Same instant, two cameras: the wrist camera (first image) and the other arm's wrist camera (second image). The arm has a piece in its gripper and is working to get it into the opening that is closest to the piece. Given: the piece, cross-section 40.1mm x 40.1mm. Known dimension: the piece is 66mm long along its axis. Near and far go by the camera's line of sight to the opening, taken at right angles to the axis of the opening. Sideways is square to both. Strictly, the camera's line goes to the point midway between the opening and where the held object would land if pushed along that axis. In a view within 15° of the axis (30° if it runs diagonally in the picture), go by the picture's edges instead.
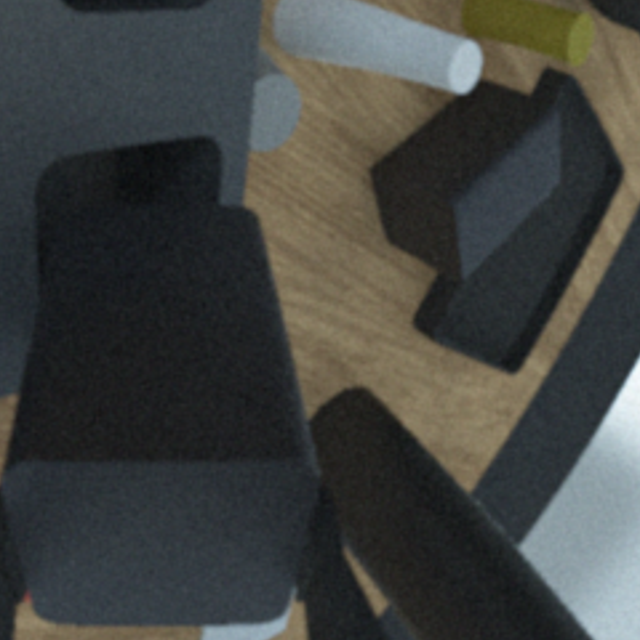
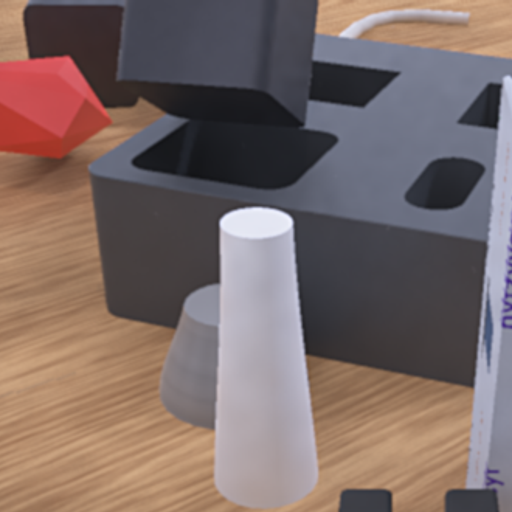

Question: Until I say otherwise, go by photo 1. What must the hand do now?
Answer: Tilt the piece's back end 25 deg toward the top of the picture and 21 deg to the far side, pivoting on its leading end. Turn it 4 deg clockwise, as seen from its back end. Move the piece 4 mm toward the top of the picture and 4 mm to the near side. Then push it straight in.

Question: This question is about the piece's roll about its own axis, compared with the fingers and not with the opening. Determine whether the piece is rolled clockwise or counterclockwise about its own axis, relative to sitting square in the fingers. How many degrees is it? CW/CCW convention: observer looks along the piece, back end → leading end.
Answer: 0 deg
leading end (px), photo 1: [159, 290]
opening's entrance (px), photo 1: [133, 243]
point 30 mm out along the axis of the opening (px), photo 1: [214, 306]
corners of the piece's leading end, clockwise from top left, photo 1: [56, 206], [262, 205], [248, 364], [71, 364]
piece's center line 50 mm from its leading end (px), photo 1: [160, 471]
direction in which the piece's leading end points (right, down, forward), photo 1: [0.00, -0.61, 0.79]
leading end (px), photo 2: [215, 105]
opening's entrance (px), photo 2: [238, 149]
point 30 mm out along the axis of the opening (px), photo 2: [233, 35]
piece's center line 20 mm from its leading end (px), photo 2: [223, 28]
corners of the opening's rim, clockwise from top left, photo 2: [120, 166], [199, 112], [346, 134], [284, 193]
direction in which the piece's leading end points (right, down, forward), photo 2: [-0.11, 0.99, 0.03]
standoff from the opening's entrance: 11 mm
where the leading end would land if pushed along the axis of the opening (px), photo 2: [217, 146]
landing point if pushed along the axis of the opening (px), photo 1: [132, 268]
